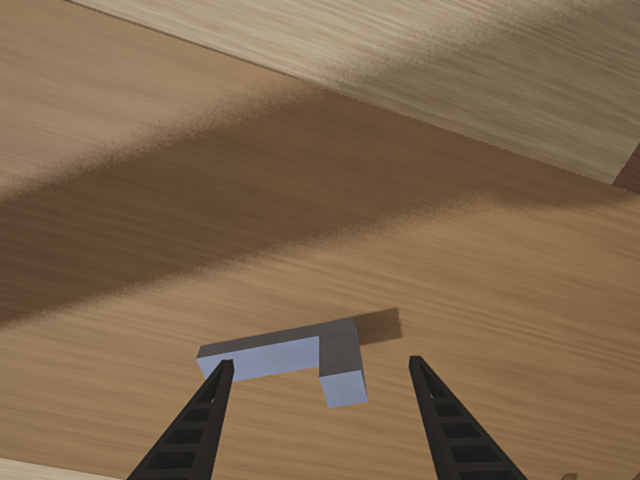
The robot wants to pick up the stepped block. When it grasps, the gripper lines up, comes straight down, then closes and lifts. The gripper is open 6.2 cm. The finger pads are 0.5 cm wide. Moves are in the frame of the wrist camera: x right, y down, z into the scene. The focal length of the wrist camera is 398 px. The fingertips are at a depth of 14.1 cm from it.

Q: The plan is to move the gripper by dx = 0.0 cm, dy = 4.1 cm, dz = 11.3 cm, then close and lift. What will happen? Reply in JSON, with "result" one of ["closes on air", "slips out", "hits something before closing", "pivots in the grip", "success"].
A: {"result": "success"}
